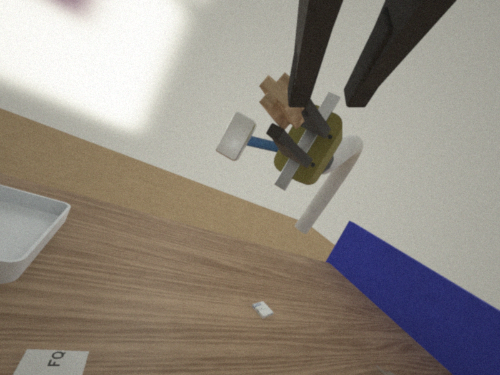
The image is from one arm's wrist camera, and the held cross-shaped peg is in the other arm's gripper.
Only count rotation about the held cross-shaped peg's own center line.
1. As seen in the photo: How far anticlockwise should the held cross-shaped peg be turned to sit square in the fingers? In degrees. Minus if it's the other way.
14
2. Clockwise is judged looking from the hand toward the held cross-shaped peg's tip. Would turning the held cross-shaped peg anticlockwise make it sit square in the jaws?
No
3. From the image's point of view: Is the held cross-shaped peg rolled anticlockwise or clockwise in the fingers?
Clockwise
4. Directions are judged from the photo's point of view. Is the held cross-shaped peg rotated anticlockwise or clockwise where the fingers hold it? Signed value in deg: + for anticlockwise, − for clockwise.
-14
